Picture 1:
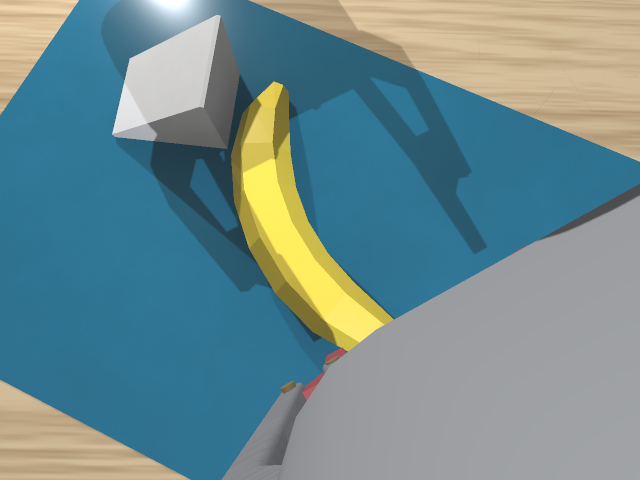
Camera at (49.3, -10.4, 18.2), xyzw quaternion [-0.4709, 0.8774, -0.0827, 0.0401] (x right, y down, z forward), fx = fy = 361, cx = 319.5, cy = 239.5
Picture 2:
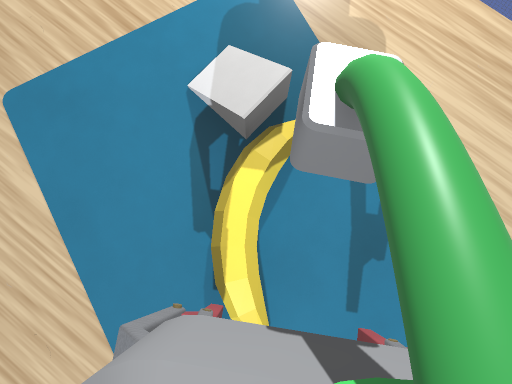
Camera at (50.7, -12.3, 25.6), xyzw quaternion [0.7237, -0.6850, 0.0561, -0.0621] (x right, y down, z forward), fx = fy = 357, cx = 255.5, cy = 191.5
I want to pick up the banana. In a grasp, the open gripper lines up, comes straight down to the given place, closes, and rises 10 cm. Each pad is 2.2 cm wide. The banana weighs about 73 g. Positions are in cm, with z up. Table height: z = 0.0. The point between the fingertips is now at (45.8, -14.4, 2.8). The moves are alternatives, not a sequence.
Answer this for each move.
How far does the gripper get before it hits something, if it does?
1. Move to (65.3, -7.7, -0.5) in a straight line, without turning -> About 12.7 cm
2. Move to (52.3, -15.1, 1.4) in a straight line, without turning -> About 1.3 cm
